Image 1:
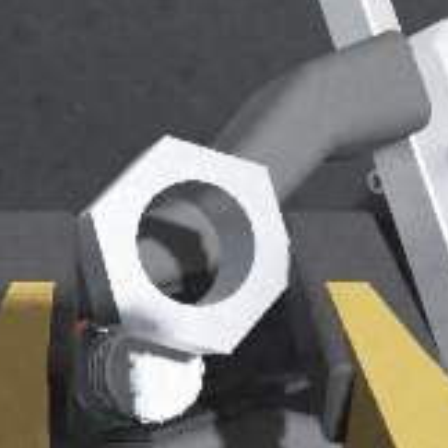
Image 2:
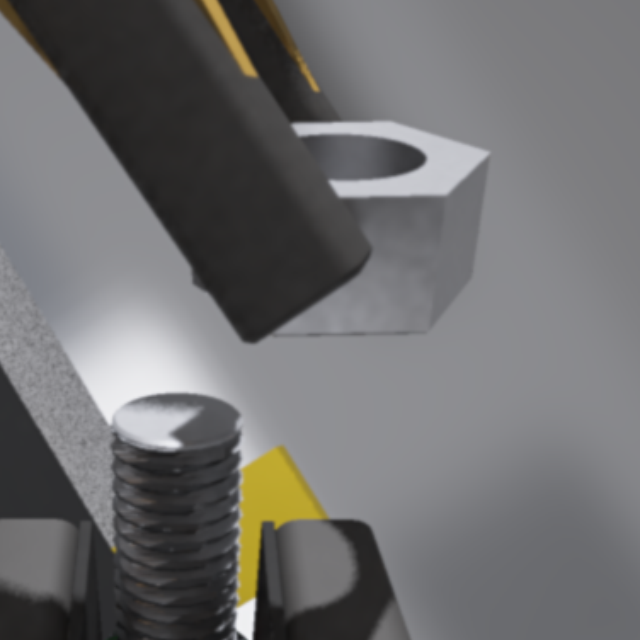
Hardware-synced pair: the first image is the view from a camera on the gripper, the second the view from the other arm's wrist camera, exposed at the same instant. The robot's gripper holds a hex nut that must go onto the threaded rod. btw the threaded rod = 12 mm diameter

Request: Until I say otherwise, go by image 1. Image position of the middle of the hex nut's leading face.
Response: x=166, y=252
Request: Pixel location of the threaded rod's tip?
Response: x=154, y=370
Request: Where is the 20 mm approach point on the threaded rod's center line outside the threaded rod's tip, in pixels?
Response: x=187, y=374
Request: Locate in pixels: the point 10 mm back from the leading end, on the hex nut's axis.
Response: x=196, y=242
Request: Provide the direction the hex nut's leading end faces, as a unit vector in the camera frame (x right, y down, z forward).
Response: [-0.23, 0.26, 0.94]
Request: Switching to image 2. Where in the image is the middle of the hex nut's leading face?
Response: x=331, y=284
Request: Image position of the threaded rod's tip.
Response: x=177, y=415
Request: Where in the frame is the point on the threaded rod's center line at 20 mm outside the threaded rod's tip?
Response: x=177, y=183
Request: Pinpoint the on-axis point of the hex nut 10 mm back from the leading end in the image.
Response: x=340, y=158
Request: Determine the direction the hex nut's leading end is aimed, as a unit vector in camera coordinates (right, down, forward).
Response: [0.02, 0.85, 0.52]
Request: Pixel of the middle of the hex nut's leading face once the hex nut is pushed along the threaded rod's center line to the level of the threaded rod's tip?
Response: x=321, y=428
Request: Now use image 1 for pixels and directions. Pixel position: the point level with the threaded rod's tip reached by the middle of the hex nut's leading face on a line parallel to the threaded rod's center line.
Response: x=148, y=262
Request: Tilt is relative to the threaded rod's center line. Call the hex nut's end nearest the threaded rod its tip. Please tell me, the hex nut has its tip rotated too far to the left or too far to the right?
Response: Too far to the left.
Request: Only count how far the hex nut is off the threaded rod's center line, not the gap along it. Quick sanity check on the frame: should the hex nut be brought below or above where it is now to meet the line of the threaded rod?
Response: Below
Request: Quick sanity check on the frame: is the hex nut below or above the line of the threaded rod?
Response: Above
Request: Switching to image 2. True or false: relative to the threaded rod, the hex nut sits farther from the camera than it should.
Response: False
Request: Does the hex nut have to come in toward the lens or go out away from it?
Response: out
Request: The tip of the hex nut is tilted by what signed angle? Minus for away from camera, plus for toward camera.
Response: -7°
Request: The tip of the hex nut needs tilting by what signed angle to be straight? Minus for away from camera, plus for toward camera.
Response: +7°
